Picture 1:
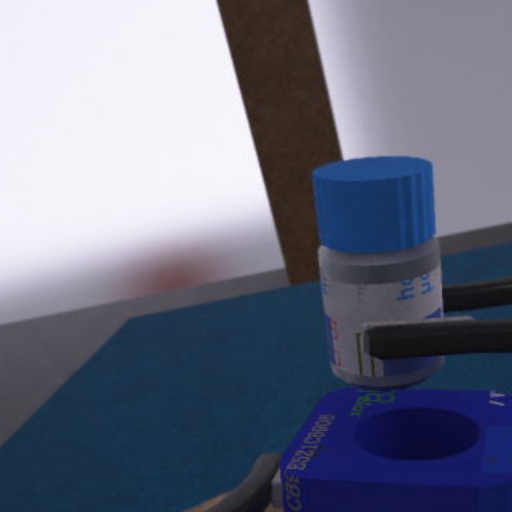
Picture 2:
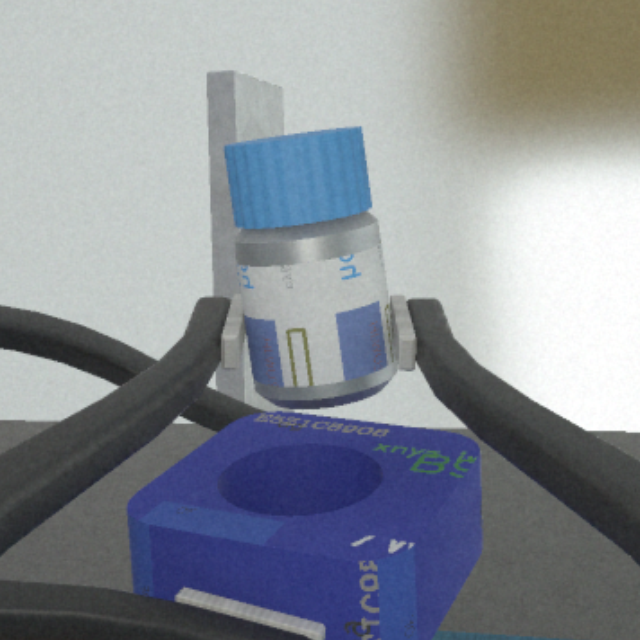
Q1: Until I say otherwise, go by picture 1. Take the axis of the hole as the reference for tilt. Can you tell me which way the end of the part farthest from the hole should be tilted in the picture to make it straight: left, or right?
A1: Right
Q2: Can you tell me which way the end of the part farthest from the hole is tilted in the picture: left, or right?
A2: Left
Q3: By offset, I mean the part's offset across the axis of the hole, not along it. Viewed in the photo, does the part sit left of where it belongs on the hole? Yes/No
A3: Yes
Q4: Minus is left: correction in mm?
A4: 5.1 mm
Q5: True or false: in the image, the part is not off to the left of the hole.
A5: False
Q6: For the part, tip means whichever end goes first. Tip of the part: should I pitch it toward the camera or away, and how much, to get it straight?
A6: Toward, 6°
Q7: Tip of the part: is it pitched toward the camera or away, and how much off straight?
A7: Away, 6°
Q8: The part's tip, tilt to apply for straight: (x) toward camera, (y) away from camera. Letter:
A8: x
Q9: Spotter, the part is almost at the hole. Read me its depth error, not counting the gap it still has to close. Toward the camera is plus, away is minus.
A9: -3.5 mm
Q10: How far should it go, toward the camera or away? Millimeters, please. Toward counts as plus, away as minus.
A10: +3.5 mm
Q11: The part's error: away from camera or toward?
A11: Away from the camera.
